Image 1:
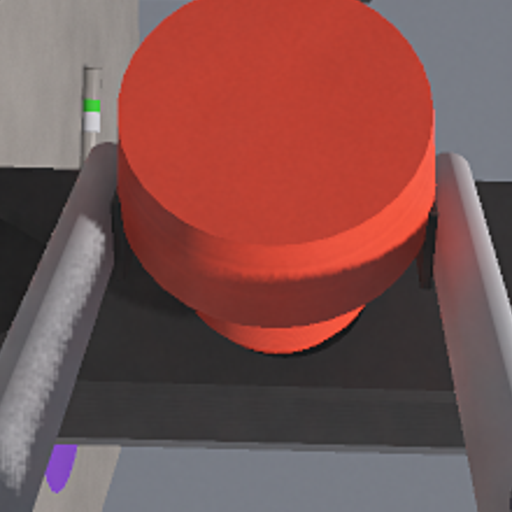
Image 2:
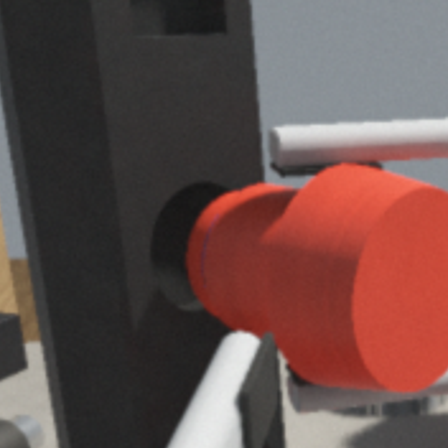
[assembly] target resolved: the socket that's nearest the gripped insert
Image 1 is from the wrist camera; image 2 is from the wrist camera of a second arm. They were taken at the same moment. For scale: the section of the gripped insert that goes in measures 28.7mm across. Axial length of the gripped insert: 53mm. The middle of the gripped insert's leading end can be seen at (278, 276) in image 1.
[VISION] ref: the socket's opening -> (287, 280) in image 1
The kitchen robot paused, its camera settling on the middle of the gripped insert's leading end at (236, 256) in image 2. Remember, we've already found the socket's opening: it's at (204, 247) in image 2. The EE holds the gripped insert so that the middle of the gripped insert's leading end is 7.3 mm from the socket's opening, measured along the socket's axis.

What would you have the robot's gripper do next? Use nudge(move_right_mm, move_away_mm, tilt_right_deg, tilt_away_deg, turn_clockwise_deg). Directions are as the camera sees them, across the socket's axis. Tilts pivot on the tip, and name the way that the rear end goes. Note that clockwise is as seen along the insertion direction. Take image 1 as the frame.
nudge(1.6, 2.6, 0, 0, 0)

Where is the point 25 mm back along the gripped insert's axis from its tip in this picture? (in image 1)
(277, 207)

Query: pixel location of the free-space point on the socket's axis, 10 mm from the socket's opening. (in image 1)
(287, 256)

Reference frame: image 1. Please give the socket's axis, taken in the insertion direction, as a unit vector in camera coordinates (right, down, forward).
[-0.02, 0.47, 0.88]

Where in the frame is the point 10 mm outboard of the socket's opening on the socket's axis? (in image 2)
(234, 253)

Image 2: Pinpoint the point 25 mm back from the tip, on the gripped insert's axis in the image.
(317, 271)

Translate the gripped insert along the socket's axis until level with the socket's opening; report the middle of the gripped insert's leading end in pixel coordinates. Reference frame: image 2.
(214, 252)

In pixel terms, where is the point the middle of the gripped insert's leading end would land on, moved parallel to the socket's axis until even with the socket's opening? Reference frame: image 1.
(278, 294)
